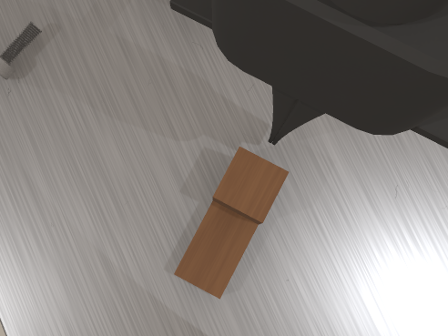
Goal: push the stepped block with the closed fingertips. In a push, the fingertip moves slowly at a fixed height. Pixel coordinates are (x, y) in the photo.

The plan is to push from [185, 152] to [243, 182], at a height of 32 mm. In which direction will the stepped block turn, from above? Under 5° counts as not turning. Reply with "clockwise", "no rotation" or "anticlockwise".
clockwise
